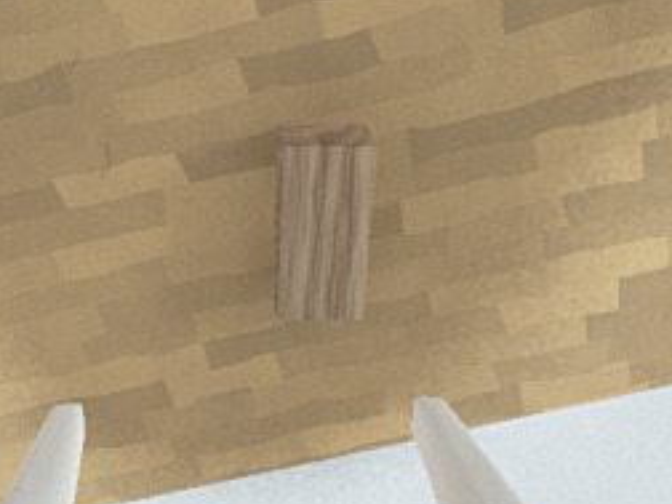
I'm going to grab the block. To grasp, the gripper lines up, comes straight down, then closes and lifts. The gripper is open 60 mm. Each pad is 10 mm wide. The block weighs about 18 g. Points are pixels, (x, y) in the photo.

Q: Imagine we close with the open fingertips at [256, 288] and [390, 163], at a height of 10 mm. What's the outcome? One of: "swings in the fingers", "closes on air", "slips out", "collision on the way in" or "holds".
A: holds
